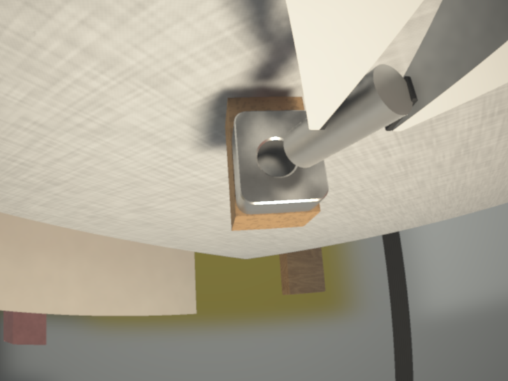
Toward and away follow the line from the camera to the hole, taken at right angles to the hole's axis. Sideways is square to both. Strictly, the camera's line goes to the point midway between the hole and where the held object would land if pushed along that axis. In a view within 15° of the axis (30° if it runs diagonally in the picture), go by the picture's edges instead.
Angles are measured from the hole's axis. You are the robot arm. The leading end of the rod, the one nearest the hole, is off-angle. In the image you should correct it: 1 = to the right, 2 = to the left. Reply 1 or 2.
1
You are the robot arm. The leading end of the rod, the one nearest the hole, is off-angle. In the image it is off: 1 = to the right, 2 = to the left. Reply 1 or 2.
2
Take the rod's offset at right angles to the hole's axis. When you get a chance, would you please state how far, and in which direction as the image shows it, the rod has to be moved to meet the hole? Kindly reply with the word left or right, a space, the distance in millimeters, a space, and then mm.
left 7 mm
